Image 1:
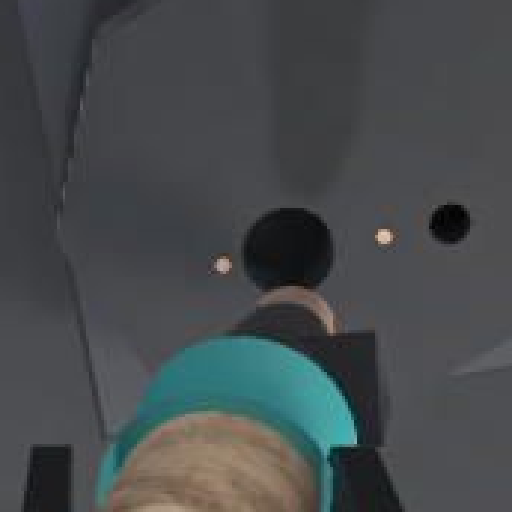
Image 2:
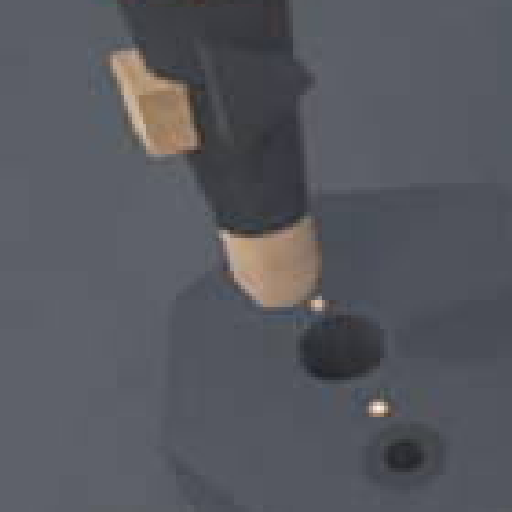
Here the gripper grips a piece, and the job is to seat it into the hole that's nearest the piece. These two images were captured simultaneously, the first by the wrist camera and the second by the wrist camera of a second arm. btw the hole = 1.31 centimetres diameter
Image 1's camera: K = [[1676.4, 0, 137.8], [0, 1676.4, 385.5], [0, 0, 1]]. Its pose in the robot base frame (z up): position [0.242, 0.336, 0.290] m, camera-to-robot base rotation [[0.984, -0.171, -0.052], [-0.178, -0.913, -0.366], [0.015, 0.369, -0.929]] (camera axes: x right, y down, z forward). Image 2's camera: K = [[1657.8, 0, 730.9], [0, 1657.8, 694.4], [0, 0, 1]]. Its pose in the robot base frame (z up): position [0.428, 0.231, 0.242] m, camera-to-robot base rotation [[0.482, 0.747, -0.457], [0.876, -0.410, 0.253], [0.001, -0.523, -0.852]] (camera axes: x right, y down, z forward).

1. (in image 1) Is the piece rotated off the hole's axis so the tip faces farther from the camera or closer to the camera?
Farther
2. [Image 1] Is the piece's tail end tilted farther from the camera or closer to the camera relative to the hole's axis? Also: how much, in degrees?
Closer, 6°
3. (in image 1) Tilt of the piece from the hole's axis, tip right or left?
Right
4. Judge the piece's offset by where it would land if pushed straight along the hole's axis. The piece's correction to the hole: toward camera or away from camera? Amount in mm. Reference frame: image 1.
Toward camera, 5 mm.
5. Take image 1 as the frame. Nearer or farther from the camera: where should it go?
nearer
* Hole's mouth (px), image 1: [288, 252]
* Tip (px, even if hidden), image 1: [295, 320]
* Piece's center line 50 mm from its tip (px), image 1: [238, 458]
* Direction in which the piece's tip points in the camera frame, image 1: [0.21, -0.33, 0.92]
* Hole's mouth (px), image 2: [342, 347]
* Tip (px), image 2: [283, 291]
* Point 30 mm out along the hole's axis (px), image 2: [295, 183]
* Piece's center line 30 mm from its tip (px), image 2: [226, 79]
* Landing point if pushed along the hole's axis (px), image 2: [303, 355]
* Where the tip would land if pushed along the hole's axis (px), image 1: [286, 290]
